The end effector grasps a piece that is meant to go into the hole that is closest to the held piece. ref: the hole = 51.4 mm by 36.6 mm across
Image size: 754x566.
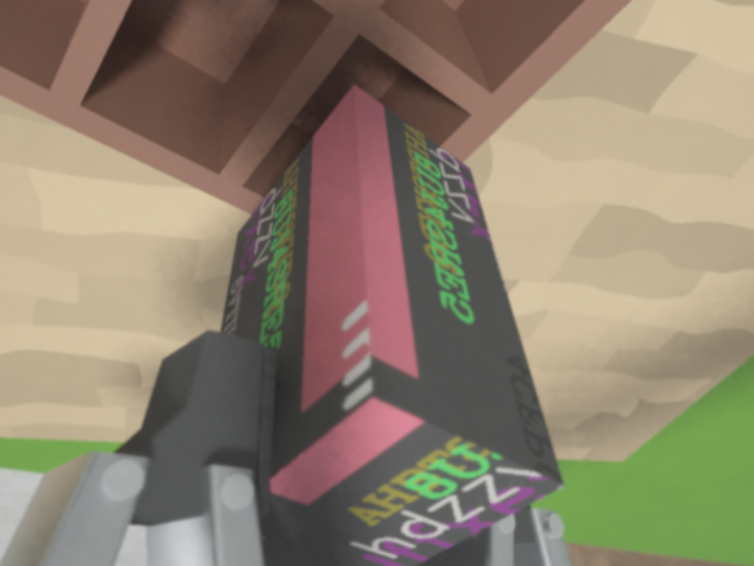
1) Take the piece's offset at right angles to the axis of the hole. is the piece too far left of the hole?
yes

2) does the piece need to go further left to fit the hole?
no

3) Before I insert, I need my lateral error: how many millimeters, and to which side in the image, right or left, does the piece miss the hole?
2.9 mm, left

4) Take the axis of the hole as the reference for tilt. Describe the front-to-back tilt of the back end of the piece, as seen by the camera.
Leaning toward the camera

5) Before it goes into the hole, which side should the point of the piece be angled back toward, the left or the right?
It should be angled back toward the left.

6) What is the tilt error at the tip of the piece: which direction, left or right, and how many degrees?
Right, 3.4°

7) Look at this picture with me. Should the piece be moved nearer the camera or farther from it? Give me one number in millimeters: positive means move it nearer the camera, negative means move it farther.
+5.5 mm
